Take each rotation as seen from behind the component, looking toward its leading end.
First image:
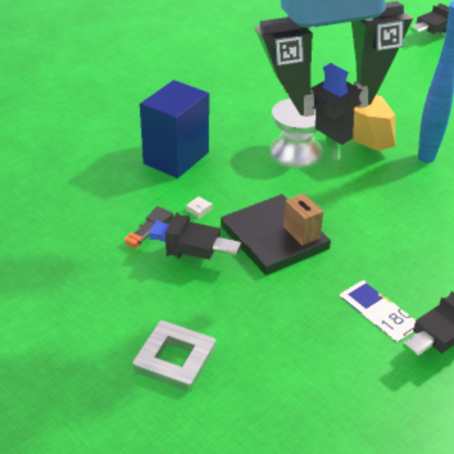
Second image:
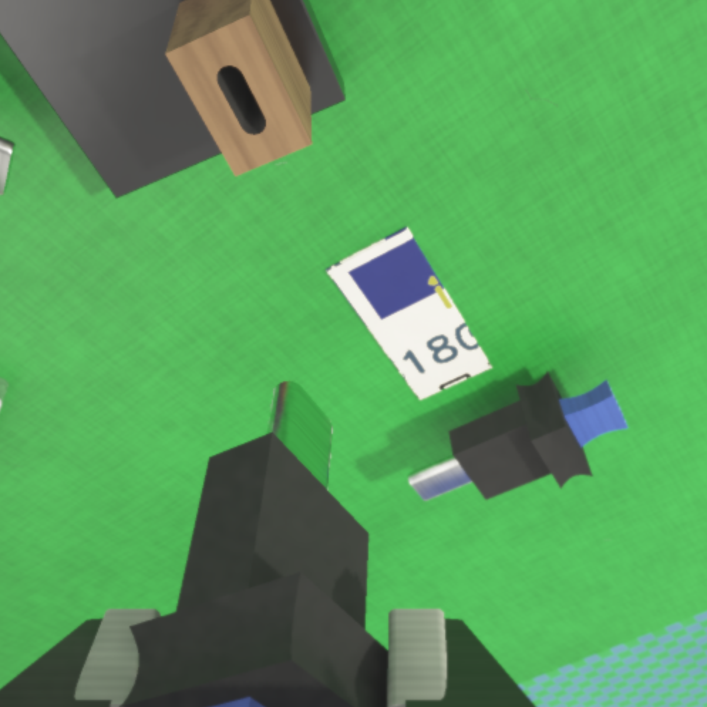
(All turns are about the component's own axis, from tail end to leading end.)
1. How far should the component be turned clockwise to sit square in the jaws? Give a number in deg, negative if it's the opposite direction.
29.0
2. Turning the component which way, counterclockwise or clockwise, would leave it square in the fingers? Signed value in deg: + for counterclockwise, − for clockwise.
-29.0
